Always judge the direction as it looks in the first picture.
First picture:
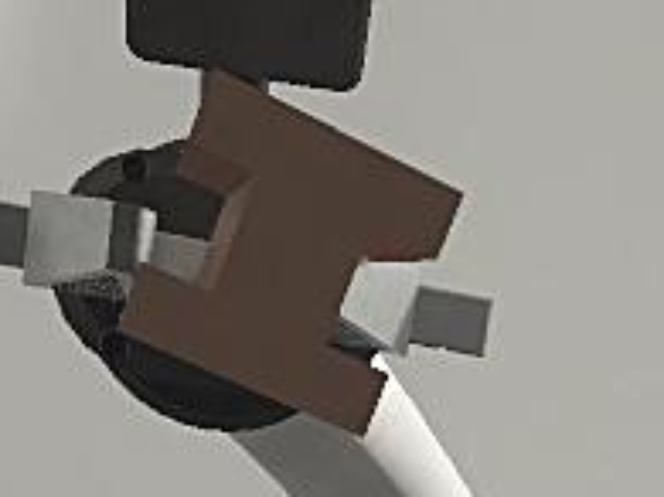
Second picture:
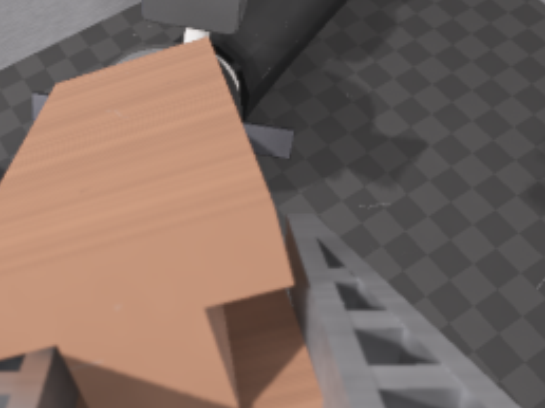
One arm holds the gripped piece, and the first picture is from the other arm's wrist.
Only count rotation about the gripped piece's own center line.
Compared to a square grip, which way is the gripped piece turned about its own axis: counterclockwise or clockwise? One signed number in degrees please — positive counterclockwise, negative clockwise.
-13.7
